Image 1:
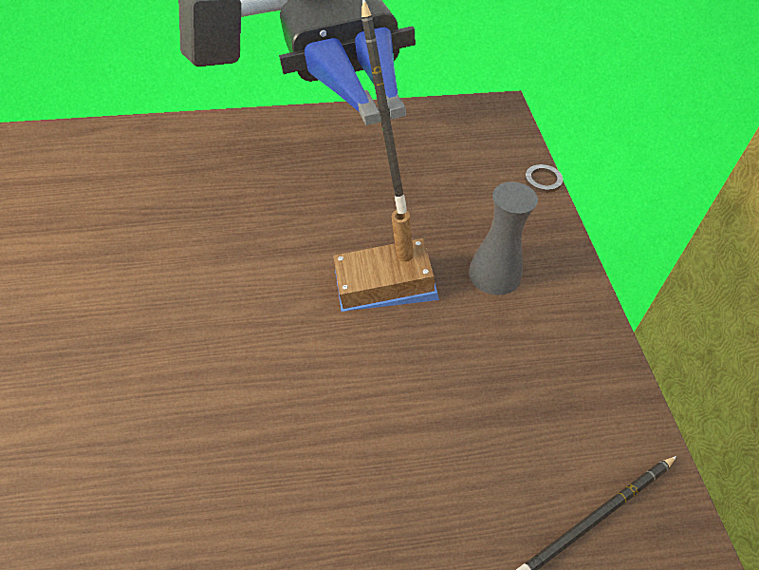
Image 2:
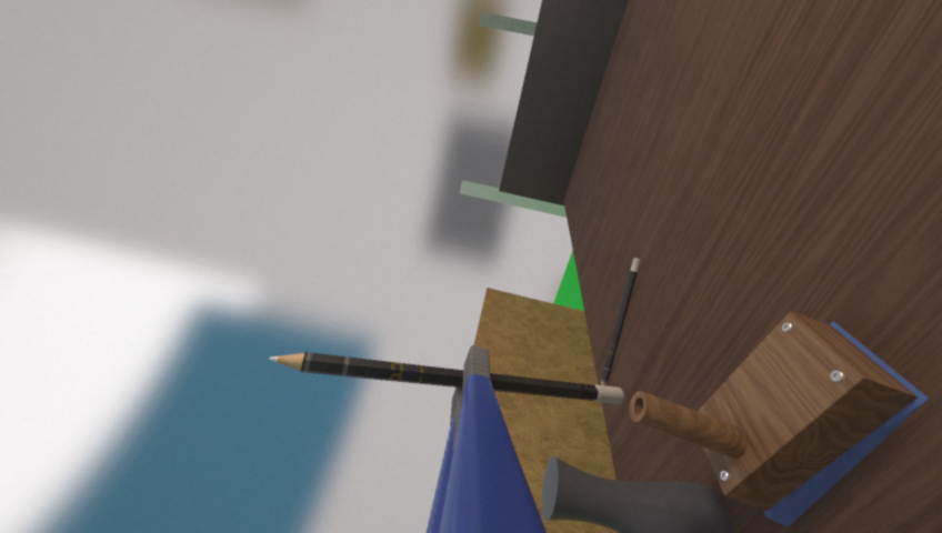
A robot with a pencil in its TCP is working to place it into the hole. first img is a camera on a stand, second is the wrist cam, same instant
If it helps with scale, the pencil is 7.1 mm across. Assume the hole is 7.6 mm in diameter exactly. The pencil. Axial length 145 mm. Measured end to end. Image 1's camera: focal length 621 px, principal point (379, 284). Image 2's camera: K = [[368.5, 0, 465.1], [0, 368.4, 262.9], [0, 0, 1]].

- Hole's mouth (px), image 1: (400, 215)
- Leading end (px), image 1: (402, 212)
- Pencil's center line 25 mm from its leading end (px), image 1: (396, 181)
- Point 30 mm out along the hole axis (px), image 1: (397, 186)
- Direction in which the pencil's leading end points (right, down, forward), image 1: [0.18, 0.82, 0.54]
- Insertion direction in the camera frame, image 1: [0.11, 0.60, 0.79]
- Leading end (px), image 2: (619, 395)
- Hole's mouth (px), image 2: (637, 406)
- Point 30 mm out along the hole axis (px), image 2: (574, 383)
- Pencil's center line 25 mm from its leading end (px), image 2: (573, 390)
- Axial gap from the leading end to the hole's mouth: 7.0 mm
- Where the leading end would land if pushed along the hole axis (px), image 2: (634, 400)
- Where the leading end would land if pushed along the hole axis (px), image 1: (403, 219)
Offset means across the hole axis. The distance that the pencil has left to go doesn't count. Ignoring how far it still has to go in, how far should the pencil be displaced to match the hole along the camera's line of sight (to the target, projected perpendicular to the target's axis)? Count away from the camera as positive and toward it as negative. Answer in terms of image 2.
-3.9 mm
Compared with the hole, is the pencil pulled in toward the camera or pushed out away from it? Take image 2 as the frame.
Pushed out
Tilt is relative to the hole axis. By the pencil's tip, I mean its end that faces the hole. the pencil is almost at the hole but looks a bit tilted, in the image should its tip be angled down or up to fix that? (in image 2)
its tip should be angled down.
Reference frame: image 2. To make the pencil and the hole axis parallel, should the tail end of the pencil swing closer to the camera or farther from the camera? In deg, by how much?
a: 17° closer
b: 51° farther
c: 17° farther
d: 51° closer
c
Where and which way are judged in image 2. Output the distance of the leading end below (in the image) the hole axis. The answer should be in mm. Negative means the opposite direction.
-1.7
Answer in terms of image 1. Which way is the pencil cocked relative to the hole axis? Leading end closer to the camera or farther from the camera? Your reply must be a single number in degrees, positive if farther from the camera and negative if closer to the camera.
-20
